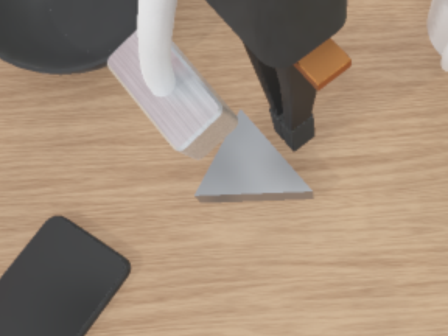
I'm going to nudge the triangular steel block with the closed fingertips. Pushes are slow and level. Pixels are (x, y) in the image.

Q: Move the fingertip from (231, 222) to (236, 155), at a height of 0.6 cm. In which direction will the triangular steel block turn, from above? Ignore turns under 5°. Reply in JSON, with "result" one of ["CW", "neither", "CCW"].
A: {"result": "CW"}

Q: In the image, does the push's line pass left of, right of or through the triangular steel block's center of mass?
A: Left of it

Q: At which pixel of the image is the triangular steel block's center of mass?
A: (251, 169)

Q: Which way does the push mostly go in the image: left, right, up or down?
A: up
